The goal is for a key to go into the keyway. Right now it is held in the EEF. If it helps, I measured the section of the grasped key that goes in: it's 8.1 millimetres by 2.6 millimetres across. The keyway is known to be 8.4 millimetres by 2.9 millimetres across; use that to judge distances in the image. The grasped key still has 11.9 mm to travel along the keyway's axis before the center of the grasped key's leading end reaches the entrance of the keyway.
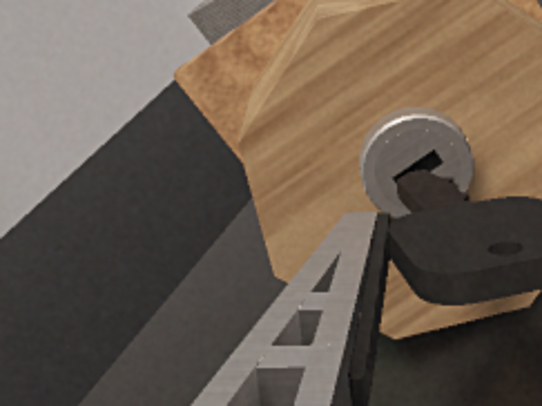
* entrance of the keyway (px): (417, 170)
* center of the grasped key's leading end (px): (418, 179)
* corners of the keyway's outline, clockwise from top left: (391, 177), (434, 149), (444, 162), (401, 191)
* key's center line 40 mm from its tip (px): (520, 276)
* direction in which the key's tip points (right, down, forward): [-0.28, -0.13, 0.95]
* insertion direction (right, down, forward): [-0.12, -0.25, 0.96]
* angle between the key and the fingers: 22°
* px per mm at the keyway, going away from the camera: 5.7
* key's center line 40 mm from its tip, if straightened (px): (458, 321)
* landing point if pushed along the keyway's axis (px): (410, 151)
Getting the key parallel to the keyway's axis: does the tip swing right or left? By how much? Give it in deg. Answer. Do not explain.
right, 11°
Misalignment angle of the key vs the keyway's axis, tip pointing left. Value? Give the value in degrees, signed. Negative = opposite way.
11
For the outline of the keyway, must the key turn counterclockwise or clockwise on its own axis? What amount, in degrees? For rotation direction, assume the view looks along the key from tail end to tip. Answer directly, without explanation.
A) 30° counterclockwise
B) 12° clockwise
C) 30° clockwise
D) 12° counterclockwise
A
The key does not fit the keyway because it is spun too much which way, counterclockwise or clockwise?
clockwise
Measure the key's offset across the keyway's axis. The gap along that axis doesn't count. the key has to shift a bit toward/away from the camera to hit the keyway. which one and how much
away, 3.5 mm
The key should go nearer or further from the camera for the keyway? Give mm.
Further, 3.5 mm.
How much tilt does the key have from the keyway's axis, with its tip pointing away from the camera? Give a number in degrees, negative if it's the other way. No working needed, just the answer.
4
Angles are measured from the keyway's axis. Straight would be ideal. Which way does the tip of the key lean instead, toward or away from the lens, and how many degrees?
Away from the lens, 4°
